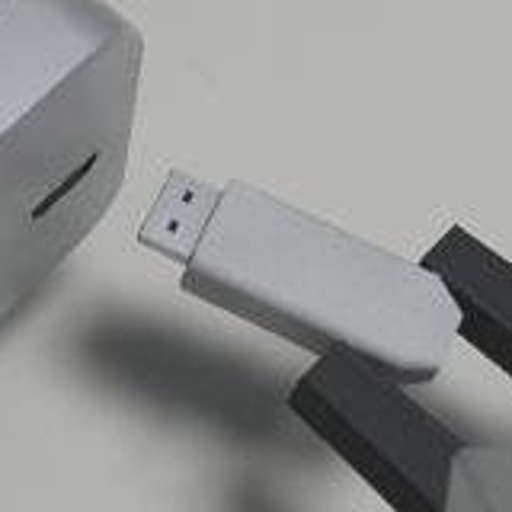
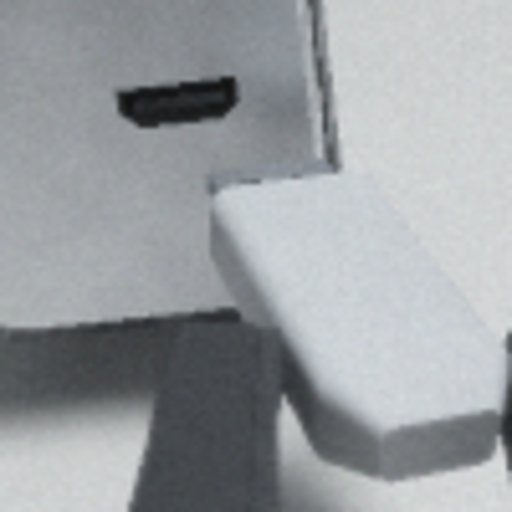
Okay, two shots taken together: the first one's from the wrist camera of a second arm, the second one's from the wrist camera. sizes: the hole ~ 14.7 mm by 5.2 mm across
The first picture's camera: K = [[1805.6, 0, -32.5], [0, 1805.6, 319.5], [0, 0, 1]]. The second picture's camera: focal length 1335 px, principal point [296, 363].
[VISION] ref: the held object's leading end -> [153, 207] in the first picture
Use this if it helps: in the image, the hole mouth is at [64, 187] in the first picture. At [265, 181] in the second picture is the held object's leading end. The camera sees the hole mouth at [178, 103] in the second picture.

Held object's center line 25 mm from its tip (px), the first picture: [295, 275]
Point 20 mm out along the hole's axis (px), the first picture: [159, 269]
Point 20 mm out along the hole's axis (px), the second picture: [165, 175]
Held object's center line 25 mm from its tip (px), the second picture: [338, 292]
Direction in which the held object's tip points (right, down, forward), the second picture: [-0.32, -0.56, 0.77]
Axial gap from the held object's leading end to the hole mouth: 10.4 mm
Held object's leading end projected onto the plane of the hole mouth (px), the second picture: [267, 144]
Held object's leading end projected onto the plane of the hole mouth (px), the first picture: [105, 166]

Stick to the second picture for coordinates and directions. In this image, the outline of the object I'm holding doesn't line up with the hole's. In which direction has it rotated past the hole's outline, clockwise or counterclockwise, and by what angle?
Clockwise, 8.4°.

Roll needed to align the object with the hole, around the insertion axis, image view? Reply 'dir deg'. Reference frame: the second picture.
ccw 8.4

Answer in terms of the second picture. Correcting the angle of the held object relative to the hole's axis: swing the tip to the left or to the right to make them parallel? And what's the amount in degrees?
18.5° right

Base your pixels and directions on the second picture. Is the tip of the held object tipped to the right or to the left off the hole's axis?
Left

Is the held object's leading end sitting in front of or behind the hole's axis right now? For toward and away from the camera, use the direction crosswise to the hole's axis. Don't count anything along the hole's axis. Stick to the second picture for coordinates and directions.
Behind
